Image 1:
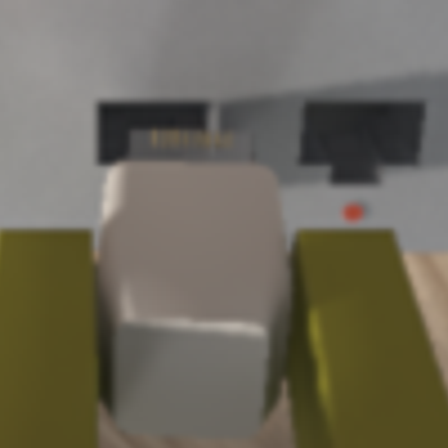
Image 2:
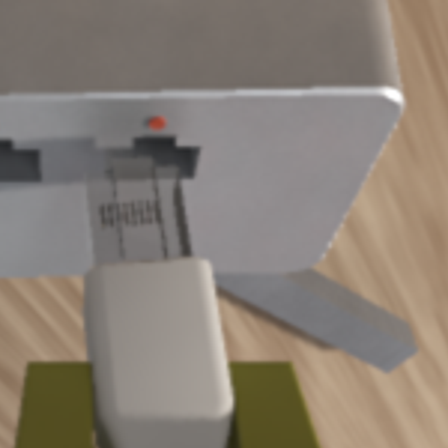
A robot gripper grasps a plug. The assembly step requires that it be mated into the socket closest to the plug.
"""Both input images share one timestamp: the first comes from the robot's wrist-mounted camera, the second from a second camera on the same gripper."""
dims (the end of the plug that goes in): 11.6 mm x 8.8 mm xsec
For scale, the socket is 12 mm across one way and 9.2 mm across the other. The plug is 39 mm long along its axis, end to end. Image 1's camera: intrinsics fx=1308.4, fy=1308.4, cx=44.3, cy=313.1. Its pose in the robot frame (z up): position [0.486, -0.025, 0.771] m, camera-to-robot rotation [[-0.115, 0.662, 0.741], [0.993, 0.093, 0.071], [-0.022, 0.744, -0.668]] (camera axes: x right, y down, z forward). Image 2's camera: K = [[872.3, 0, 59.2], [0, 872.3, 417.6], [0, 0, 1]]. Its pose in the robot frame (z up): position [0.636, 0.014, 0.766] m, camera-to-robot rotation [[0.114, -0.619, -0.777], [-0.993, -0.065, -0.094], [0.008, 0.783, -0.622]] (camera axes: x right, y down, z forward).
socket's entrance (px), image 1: (156,133)
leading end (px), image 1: (189,161)
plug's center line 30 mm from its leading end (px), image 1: (189,317)
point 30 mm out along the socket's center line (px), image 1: (175,267)
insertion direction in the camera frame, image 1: [0.03, -0.48, 0.88]
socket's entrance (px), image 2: (151,164)
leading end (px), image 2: (129,183)
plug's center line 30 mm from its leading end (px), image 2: (158,402)
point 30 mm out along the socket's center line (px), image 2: (163,379)
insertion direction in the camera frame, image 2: [-0.01, -0.95, 0.32]
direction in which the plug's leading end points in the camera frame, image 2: [-0.08, -0.93, 0.36]
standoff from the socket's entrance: 3.9 mm
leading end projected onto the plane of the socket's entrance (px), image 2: (128,158)
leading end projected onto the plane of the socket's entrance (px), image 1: (187,146)
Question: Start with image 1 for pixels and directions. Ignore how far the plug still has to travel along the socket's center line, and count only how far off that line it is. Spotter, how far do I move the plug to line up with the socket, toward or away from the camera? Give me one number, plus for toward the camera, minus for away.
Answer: +2.0 mm
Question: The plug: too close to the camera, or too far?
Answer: Too far
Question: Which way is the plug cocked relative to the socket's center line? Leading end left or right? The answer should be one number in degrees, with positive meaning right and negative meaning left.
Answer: 4.4
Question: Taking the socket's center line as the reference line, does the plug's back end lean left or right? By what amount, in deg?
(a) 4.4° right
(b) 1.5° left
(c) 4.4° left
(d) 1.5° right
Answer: c
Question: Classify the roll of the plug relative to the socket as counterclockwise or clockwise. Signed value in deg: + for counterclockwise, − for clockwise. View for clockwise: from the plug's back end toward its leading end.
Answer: 0.0
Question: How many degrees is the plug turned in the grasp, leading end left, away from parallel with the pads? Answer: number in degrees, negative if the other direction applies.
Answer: -4.9
